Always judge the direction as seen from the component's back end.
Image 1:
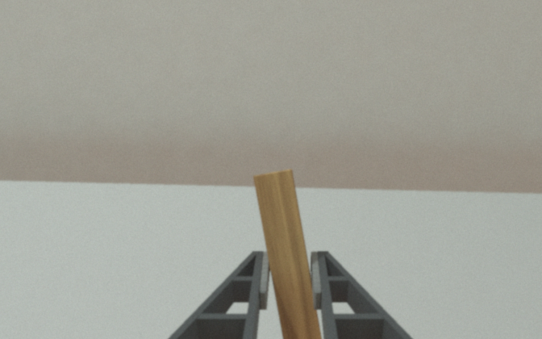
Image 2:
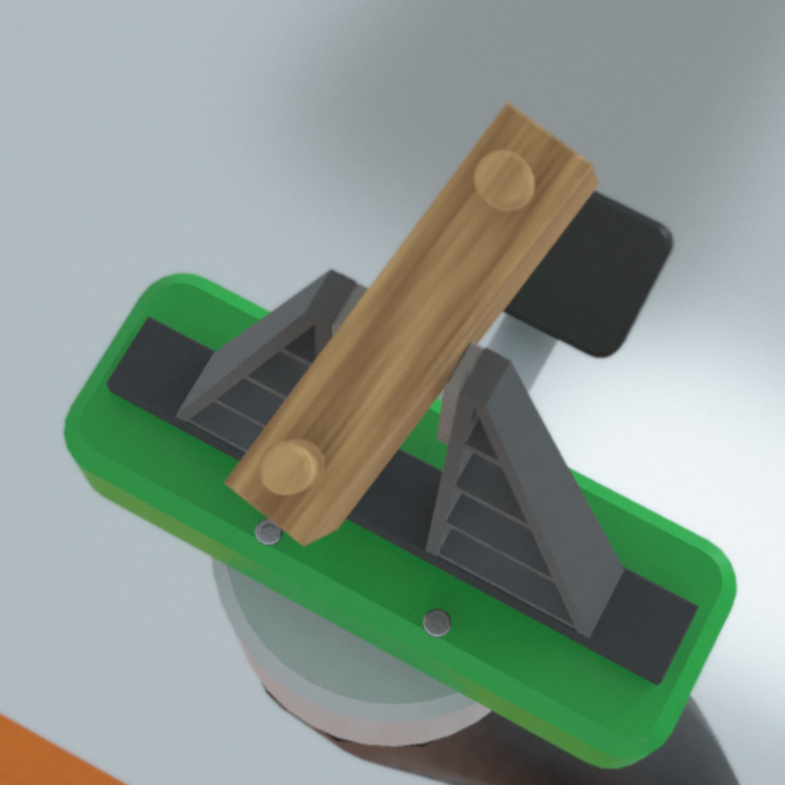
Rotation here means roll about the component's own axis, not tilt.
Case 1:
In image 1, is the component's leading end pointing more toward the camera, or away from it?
away
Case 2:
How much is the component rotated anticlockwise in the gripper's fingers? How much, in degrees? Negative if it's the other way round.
10
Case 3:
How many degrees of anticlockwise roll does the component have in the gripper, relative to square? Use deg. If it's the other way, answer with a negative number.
10
